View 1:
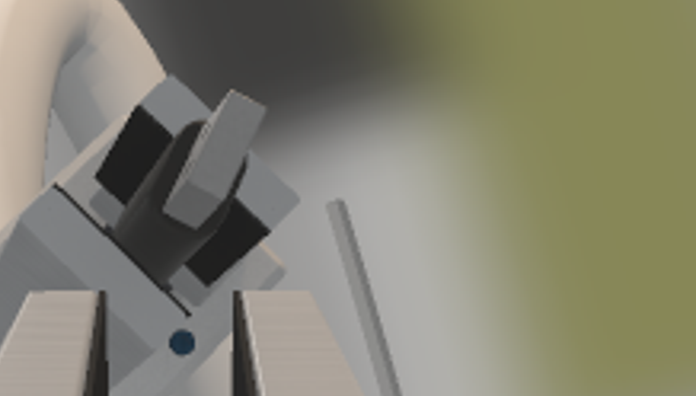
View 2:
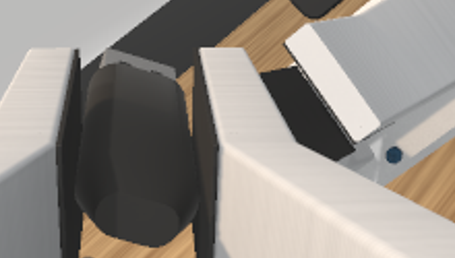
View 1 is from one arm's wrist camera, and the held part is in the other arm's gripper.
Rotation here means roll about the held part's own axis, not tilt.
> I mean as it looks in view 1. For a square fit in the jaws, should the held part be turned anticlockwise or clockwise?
clockwise

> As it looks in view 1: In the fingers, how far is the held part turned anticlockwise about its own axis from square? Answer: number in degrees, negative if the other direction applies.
18

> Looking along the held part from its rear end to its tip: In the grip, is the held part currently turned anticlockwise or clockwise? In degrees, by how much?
18 degrees clockwise
